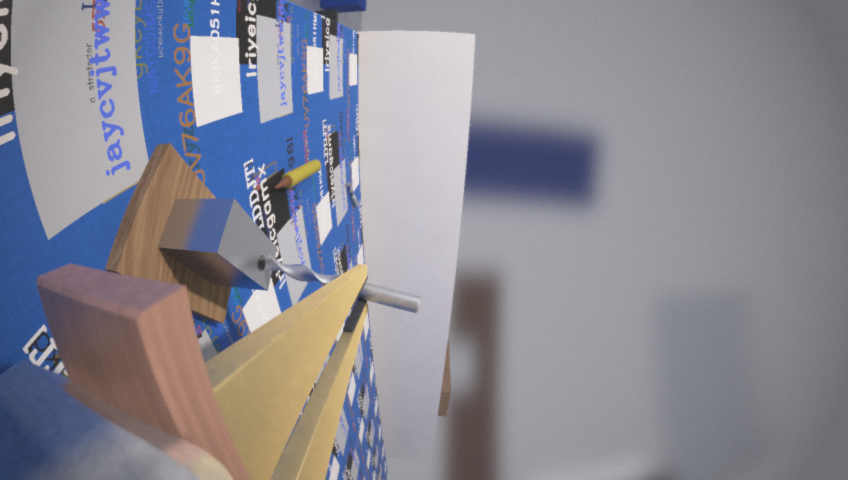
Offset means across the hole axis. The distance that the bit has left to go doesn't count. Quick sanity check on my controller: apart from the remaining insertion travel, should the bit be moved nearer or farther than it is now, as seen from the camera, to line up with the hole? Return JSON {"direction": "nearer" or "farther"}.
{"direction": "nearer"}
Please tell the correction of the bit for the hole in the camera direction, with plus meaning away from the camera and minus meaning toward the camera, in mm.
-2.9 mm
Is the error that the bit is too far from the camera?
Yes
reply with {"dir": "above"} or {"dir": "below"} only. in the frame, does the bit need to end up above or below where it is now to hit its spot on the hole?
{"dir": "below"}
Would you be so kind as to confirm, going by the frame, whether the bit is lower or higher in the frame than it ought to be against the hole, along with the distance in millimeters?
Higher, 0.9 mm
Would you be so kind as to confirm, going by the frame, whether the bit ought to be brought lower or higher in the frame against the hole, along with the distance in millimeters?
Lower, 0.9 mm
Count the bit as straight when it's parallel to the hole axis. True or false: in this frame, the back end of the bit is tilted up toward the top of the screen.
False
